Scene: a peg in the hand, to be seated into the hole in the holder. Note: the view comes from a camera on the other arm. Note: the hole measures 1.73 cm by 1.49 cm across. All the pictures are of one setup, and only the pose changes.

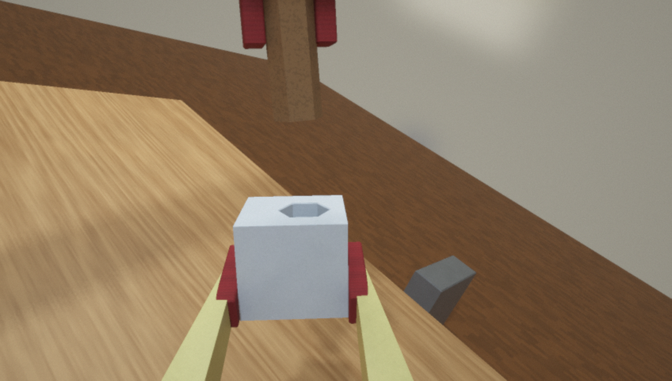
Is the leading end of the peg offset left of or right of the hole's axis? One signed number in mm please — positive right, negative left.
-1

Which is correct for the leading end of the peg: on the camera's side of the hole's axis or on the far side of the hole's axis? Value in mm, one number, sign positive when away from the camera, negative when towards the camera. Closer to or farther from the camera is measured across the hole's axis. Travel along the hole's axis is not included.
6

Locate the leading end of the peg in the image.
(298, 118)

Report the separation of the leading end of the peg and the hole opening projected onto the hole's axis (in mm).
29 mm

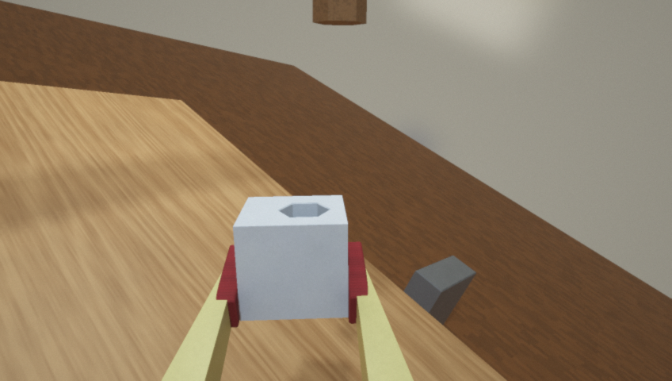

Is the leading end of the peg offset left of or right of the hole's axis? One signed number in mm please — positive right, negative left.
12

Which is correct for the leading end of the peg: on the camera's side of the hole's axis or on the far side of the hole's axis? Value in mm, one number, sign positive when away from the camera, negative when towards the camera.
0

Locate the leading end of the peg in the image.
(339, 23)

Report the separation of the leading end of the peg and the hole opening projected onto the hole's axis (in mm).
59 mm

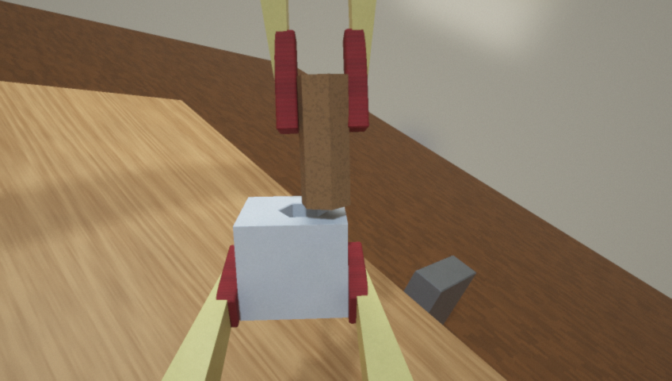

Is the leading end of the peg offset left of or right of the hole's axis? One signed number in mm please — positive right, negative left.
7

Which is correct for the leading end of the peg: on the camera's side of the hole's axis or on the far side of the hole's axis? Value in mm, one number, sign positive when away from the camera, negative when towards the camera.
-6

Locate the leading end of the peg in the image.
(325, 204)

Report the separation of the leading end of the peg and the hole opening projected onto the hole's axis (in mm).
4 mm
